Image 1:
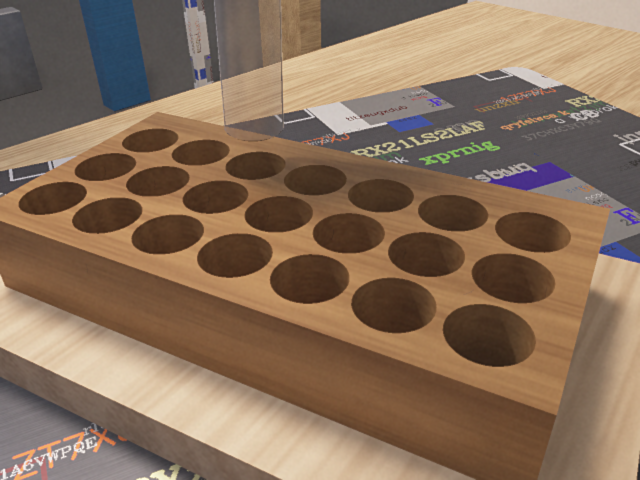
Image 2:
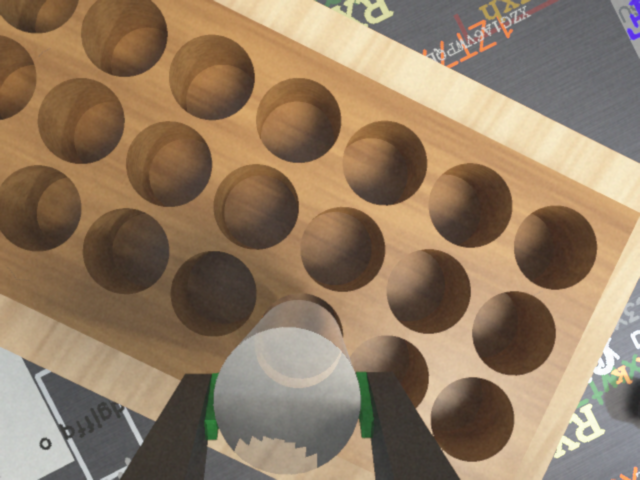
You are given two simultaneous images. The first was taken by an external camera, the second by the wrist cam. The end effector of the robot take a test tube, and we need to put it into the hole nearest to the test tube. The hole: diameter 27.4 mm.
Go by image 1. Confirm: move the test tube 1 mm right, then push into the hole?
No. That move goes the wrong way. Move the test tube 1 mm left. Then push it straight in.
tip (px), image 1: (254, 129)
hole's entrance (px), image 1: (255, 165)
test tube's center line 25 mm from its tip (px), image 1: (251, 74)
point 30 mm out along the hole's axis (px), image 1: (249, 102)
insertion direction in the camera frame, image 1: [0.02, 0.82, 0.57]
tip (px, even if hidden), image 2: (298, 343)
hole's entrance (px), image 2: (300, 336)
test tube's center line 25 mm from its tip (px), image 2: (296, 355)
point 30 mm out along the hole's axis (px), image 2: (302, 350)
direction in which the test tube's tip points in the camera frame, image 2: [0.01, 0.02, 1.00]
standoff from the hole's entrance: 18 mm
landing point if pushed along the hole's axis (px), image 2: (297, 335)
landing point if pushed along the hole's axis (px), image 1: (257, 165)
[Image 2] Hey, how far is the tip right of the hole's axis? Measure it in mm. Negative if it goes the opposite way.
-1
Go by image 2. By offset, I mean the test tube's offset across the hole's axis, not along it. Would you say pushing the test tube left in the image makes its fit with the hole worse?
Yes
